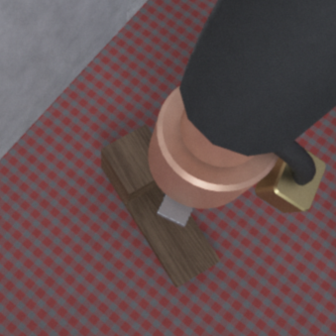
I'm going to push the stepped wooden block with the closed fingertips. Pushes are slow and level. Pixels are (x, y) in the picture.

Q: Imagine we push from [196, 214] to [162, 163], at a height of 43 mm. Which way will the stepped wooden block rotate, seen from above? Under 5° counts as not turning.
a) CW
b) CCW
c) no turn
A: b
